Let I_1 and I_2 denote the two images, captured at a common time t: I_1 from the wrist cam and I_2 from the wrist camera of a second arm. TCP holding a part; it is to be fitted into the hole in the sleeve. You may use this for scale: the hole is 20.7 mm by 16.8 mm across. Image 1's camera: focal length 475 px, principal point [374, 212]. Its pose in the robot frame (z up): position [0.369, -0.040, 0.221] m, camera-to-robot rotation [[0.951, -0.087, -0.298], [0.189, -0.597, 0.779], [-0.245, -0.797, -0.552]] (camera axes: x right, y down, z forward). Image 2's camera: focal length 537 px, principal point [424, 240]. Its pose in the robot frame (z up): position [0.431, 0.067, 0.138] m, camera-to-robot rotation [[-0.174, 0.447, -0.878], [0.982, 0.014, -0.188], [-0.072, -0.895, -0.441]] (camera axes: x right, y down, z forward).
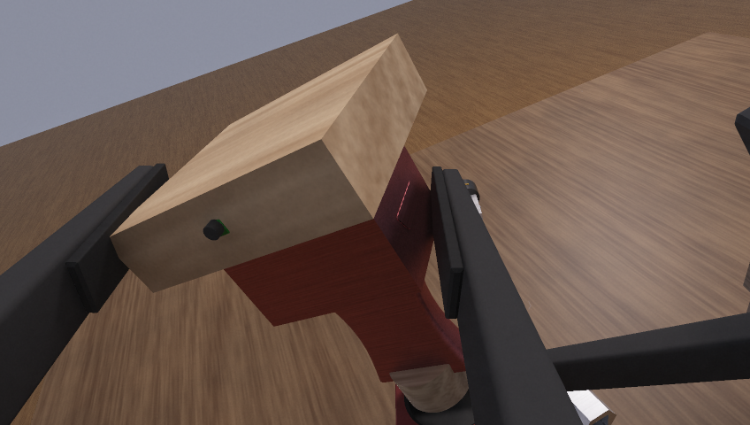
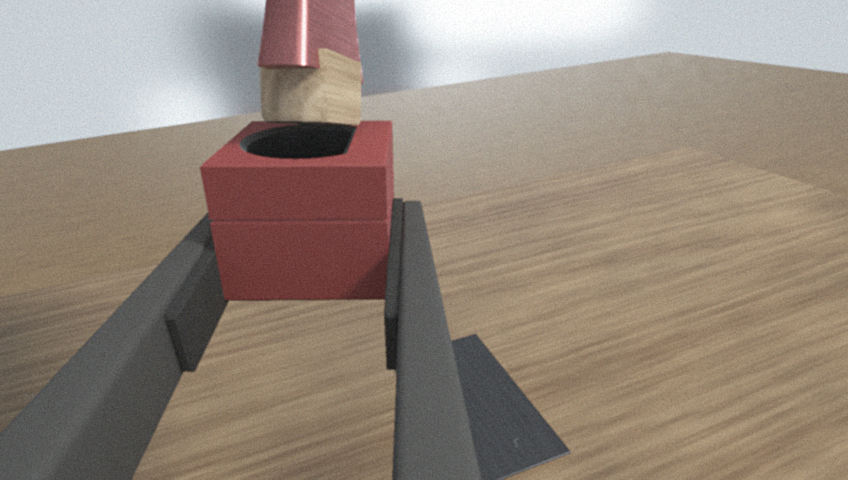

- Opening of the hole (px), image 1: [447, 392]
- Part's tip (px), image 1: [440, 381]
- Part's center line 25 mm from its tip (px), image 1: [392, 315]
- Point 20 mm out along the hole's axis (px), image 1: [432, 336]
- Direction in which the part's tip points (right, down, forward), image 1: [0.50, 0.76, 0.41]
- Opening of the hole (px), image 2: [308, 139]
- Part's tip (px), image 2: [317, 123]
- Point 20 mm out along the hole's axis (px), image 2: [296, 11]
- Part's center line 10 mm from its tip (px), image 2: [316, 61]
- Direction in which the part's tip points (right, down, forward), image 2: [-0.02, 0.98, 0.18]
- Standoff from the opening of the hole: 2 mm
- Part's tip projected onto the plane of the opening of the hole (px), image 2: [318, 137]
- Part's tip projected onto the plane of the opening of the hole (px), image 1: [441, 388]
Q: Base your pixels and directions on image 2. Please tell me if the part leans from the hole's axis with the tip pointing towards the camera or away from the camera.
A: Towards
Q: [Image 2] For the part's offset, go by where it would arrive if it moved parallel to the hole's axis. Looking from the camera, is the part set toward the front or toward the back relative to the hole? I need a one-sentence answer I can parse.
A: It is set toward the back.
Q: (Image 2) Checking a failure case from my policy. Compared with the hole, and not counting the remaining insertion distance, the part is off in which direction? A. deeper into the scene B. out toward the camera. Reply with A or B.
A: A
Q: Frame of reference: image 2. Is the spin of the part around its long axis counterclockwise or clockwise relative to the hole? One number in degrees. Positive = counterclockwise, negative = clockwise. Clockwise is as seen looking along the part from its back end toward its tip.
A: -14
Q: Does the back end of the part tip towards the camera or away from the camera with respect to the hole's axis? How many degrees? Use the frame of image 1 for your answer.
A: 3 degrees away
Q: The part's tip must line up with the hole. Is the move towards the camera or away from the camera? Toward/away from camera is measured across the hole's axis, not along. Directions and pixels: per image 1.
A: Towards
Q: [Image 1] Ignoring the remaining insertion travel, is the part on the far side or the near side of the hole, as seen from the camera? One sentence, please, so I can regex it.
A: It is on the far side.
